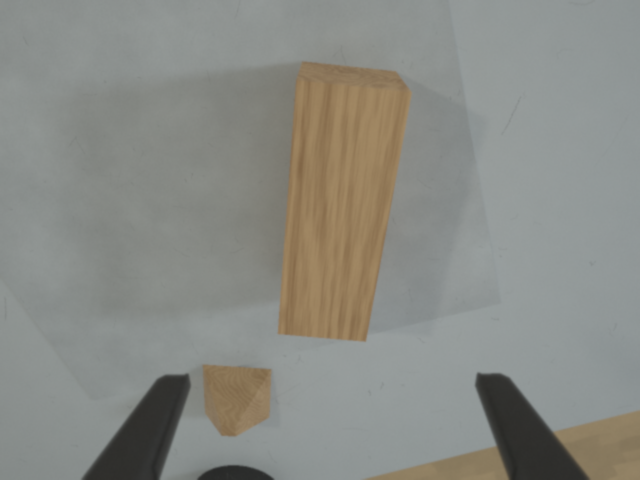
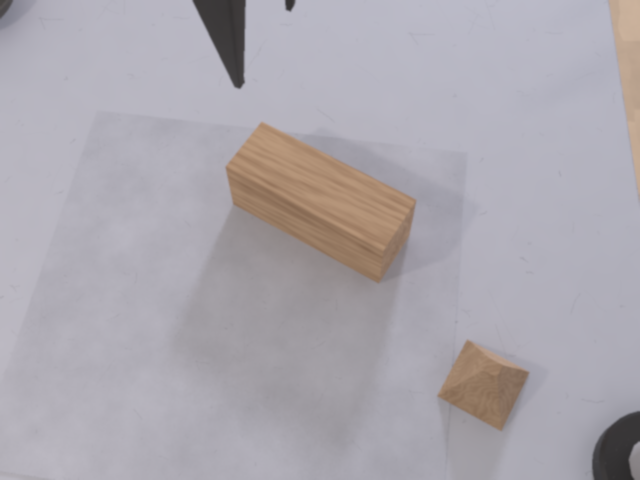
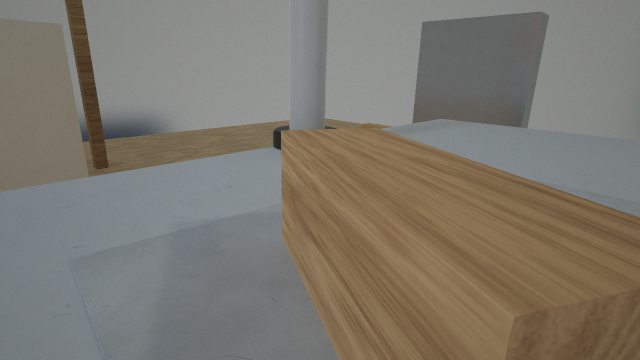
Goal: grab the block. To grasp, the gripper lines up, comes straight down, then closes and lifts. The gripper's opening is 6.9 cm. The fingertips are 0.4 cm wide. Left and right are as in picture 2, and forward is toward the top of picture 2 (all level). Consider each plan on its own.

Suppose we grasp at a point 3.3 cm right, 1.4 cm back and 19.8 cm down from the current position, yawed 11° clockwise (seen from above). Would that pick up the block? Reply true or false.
true

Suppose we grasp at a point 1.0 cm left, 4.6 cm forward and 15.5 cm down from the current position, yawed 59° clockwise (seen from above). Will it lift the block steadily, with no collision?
No.

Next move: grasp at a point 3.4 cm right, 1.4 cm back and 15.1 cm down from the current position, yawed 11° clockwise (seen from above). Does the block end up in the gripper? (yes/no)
no

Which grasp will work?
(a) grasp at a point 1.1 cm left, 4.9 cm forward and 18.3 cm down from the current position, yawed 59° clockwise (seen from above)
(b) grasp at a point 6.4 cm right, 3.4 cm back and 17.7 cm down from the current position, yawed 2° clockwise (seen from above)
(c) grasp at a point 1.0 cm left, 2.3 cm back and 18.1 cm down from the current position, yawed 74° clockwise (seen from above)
(b)

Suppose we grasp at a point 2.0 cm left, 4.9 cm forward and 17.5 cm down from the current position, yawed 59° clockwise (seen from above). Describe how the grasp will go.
It slips out as the fingers close.

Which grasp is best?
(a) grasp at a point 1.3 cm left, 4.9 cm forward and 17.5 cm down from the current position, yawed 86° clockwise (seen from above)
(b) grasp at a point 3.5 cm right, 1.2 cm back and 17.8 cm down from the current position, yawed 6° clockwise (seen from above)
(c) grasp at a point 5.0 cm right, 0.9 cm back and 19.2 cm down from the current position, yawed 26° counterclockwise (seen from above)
(b)

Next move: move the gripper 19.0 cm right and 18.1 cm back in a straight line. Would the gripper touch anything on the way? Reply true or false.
false
